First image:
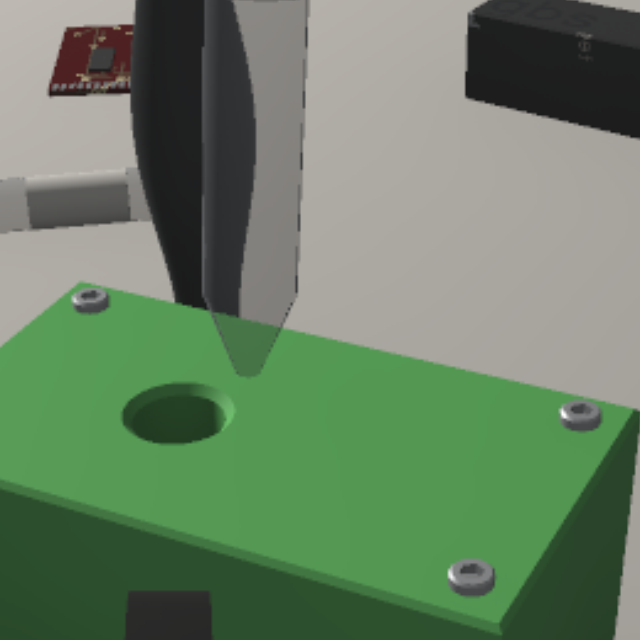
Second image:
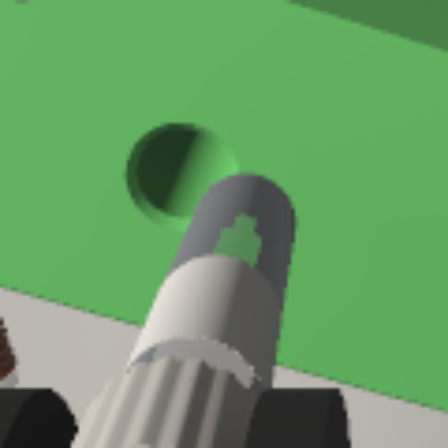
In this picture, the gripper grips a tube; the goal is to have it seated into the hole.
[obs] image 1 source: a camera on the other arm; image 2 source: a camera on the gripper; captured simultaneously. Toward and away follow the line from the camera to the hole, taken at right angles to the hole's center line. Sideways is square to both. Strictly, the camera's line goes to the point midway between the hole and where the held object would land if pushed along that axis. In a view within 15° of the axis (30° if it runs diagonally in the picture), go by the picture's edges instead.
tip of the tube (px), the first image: (247, 372)
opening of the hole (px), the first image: (178, 412)
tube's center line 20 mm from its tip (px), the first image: (251, 195)
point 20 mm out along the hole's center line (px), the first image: (162, 255)
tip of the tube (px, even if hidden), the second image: (252, 201)
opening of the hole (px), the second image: (182, 177)
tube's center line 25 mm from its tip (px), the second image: (232, 265)
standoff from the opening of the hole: 6 mm
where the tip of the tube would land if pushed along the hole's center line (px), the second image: (258, 180)
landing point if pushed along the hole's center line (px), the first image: (250, 419)
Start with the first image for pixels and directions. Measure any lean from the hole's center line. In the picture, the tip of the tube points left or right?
left
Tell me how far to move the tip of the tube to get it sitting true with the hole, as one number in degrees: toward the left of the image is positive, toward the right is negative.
-5°
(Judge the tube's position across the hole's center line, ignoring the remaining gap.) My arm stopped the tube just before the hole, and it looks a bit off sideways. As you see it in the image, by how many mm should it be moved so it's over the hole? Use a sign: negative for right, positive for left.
+8 mm
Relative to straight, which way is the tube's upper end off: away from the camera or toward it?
Its upper end is off away from the camera.
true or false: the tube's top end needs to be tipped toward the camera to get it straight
true
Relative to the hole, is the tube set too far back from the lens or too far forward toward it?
Too far forward toward the lens, 2 mm.
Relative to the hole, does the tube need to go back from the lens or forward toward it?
Back from the lens, 2 mm.
